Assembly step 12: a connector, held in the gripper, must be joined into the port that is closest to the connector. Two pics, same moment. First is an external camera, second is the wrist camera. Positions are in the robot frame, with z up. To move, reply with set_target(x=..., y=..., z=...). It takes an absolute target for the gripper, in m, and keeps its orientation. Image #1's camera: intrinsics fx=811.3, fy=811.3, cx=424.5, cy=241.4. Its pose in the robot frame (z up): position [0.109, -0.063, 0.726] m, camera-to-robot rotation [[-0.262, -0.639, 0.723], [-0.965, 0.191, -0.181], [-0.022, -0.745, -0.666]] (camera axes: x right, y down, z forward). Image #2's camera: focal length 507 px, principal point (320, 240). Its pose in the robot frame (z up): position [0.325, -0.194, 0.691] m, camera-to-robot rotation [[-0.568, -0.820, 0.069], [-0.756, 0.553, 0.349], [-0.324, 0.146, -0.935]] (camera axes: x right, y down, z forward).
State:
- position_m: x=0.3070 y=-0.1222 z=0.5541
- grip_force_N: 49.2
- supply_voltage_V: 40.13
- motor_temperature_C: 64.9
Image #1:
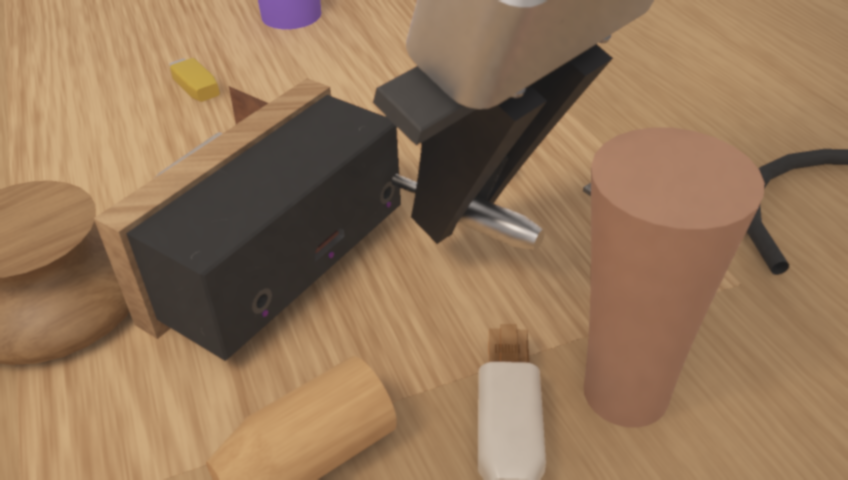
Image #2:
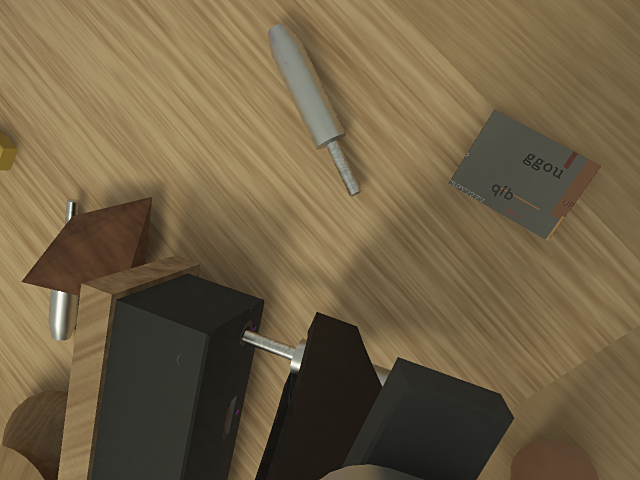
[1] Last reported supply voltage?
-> 40.13 V
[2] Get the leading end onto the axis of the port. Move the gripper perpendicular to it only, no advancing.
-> set_target(x=0.3059, y=-0.1208, z=0.5486)
